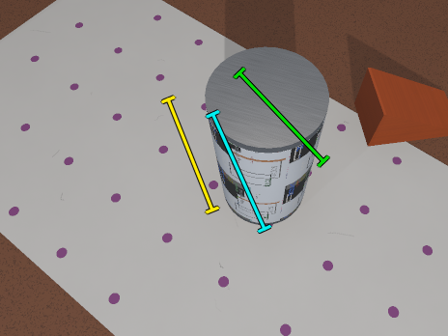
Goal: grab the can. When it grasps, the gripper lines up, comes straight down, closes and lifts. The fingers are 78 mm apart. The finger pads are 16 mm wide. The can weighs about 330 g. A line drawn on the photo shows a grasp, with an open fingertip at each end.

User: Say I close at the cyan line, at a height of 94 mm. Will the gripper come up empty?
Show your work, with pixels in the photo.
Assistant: Open fingertips: (212, 114) and (264, 228)
Way in: a finger hits the can at (218, 77).
Answer: Yes.
